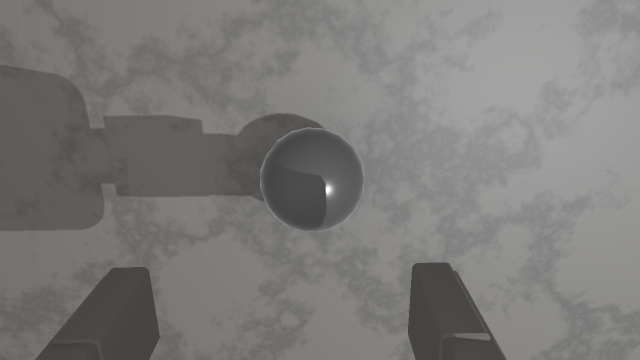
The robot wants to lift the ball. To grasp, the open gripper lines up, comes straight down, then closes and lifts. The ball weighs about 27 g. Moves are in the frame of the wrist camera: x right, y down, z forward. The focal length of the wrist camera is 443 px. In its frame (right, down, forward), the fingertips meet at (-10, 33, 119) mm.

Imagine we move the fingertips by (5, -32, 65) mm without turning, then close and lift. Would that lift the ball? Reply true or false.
true

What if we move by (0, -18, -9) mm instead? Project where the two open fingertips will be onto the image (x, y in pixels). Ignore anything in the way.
(142, 241) and (416, 237)

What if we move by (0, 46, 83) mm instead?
(223, 354) and (372, 352)
